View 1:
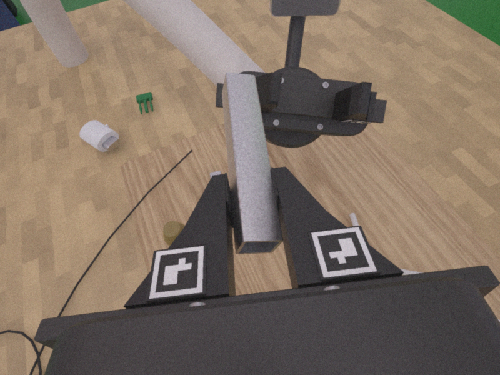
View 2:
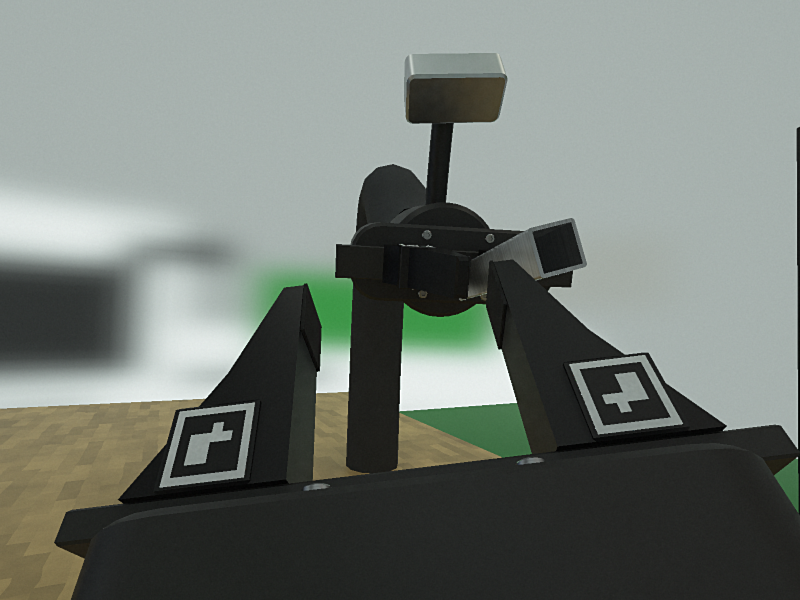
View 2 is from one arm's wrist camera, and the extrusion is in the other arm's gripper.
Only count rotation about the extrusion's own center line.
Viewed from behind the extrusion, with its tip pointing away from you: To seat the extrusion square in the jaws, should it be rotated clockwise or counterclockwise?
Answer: Counterclockwise
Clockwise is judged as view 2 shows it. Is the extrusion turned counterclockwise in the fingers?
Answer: Yes
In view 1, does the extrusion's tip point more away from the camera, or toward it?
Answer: Away
